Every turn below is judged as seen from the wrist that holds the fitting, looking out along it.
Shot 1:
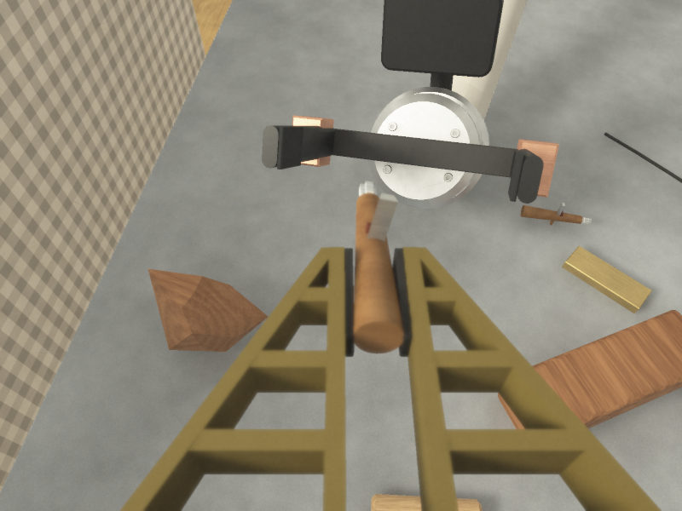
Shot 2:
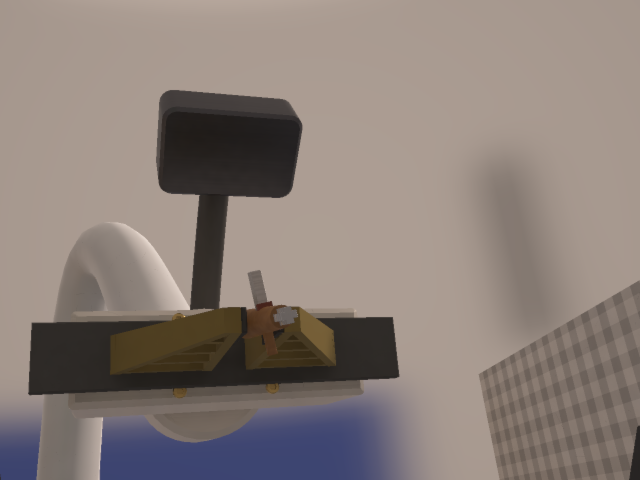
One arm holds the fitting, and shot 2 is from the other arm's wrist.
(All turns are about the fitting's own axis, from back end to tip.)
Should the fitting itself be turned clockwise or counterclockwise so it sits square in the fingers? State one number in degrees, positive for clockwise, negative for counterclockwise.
-12
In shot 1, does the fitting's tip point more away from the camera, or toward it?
away
